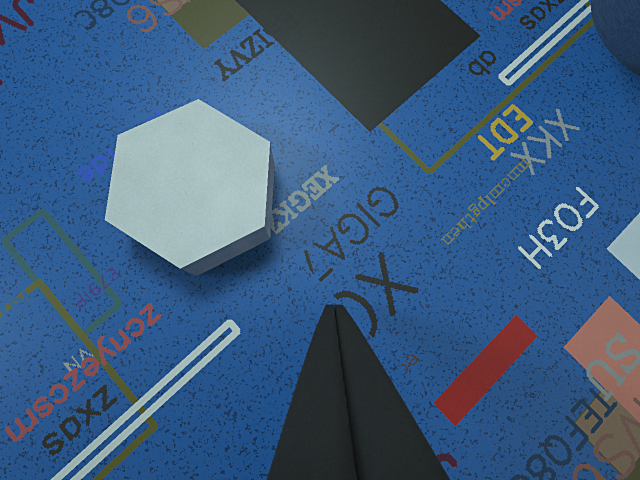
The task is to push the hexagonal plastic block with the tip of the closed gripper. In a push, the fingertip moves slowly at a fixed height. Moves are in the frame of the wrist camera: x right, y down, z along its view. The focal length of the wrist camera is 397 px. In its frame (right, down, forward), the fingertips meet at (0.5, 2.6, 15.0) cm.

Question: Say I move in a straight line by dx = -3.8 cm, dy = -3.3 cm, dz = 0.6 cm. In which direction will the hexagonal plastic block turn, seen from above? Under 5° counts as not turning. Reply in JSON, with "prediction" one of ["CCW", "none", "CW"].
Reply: {"prediction": "none"}

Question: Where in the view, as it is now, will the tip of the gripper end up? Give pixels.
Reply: (236, 221)

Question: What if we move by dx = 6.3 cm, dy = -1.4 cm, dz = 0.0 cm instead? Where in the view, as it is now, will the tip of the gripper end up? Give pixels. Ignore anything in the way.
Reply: (501, 270)
